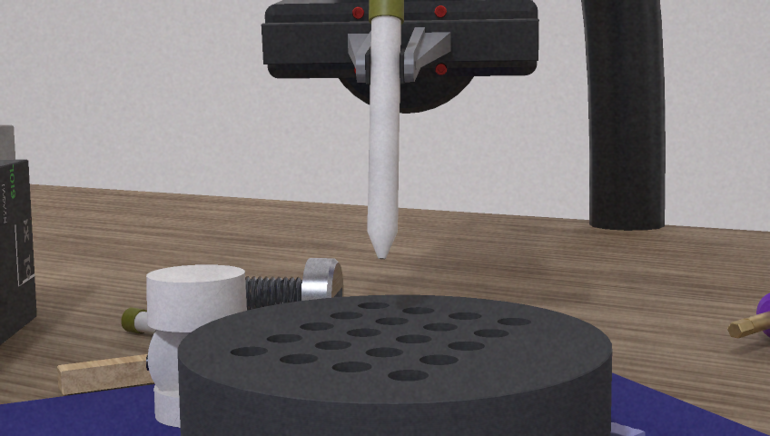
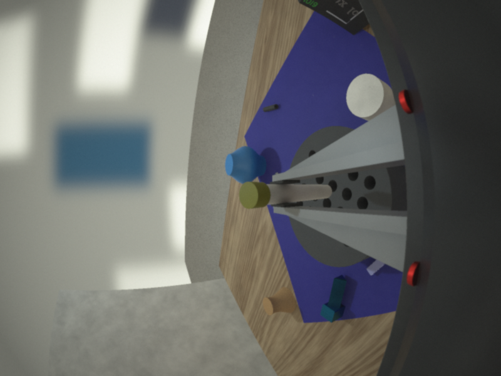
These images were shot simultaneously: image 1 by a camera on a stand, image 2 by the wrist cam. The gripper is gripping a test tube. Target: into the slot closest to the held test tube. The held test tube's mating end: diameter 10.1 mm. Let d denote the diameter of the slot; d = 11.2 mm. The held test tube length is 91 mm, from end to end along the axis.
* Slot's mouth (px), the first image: [392, 321]
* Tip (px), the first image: [381, 258]
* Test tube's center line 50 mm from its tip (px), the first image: [384, 112]
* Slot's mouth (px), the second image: [346, 194]
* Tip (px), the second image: [330, 191]
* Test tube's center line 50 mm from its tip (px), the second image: [297, 192]
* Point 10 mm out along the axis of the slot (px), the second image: [339, 194]
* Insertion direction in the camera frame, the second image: [0.89, -0.02, 0.45]
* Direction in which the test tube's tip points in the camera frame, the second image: [0.71, -0.01, 0.71]
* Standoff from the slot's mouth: 21.1 mm
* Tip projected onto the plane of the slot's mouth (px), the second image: [346, 190]
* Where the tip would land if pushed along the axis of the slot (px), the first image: [382, 321]
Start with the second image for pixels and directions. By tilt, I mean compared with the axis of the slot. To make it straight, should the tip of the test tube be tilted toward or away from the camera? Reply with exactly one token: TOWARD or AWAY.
TOWARD
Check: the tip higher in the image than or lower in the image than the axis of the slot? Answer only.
Higher
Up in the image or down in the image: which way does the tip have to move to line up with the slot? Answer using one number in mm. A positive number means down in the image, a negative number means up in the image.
3.2
